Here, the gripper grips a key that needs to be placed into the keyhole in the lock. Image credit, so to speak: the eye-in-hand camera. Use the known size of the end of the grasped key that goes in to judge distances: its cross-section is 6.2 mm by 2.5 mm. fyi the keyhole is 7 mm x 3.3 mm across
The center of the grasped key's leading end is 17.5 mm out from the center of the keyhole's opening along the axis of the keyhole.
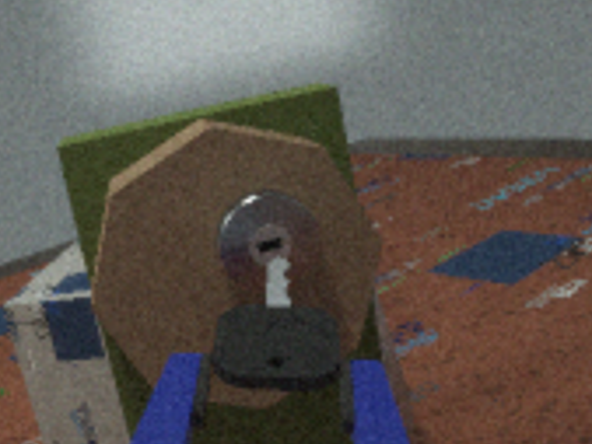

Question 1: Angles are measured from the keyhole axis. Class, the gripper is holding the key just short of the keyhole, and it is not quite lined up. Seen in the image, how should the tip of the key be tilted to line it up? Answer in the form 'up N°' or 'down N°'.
down 15°
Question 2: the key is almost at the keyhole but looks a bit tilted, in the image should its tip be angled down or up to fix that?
its tip should be angled down.
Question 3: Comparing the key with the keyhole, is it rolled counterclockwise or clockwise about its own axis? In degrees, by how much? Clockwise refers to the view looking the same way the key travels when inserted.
Unclear from this view: probably between 36° clockwise and 2° counterclockwise. A closer look or another angle would help.
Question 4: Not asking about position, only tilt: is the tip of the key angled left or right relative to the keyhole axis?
right
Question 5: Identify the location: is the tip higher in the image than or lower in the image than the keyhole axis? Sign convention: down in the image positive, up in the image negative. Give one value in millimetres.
0.1
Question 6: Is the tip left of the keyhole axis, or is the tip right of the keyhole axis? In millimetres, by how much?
left, 0.7 mm
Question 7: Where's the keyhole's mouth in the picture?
(270,245)
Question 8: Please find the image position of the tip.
(280,261)
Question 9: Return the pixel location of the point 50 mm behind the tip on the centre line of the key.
(275,380)
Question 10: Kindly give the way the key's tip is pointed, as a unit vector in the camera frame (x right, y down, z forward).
[0.10, -0.41, 0.90]
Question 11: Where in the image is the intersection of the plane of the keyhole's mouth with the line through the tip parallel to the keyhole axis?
(267,245)
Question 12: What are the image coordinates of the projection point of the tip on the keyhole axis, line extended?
(282,261)
